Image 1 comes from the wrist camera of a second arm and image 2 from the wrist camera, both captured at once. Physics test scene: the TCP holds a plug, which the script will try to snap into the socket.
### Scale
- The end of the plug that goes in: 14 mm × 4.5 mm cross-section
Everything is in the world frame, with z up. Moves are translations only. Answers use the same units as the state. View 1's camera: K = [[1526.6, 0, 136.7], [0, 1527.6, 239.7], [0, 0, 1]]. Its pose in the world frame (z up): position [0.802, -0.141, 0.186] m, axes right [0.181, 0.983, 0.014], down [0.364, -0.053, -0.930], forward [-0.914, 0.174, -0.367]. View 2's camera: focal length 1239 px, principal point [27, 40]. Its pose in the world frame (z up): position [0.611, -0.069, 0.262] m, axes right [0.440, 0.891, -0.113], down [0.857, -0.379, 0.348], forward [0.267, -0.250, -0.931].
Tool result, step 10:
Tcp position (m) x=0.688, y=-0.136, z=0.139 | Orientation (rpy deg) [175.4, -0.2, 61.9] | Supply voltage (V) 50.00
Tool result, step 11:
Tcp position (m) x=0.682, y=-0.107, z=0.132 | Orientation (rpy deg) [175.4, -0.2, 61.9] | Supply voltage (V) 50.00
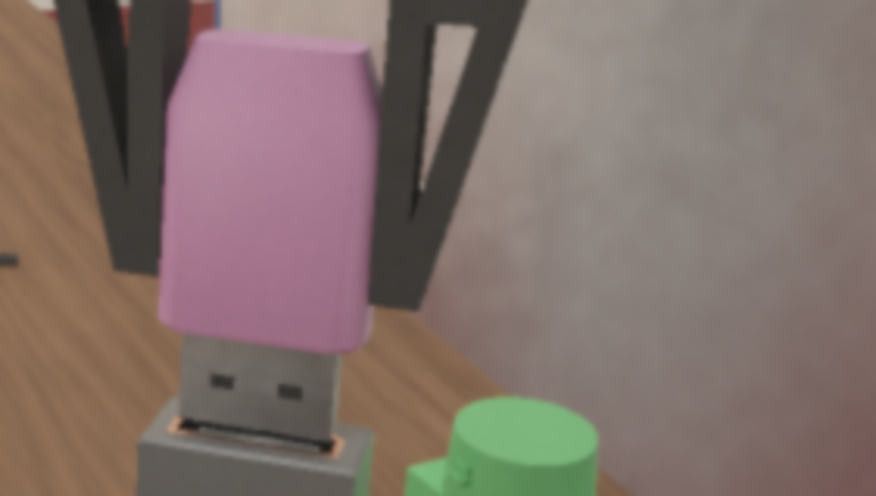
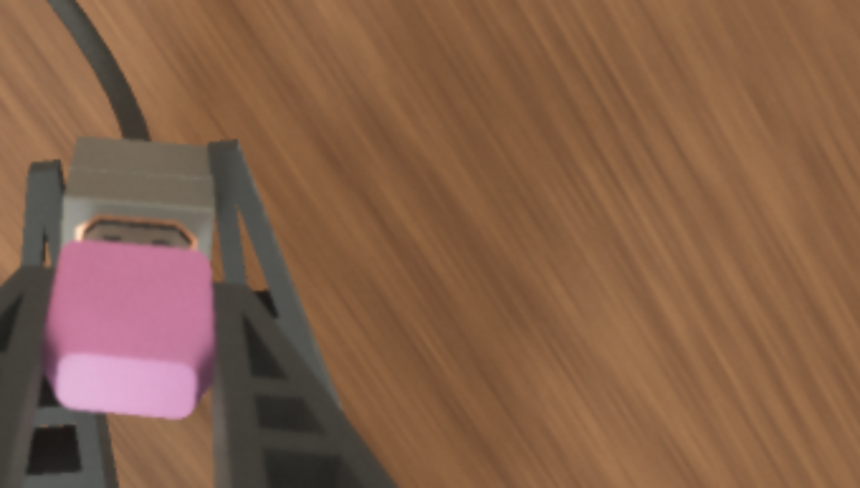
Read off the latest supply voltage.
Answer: 50.00 V

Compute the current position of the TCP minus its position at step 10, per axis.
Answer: x=-0.006, y=0.029, z=-0.007
